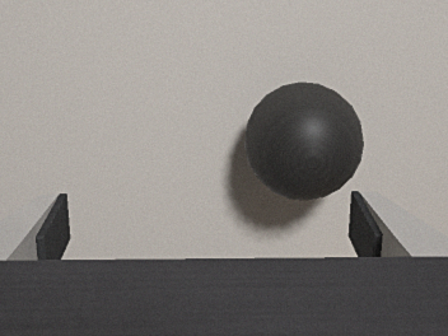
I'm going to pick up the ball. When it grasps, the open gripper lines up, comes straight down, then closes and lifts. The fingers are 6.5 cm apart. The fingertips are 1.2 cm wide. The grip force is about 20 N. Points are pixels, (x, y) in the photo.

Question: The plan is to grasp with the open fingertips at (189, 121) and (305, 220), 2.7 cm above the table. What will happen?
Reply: A finger catches its edge, and pushes it aside.
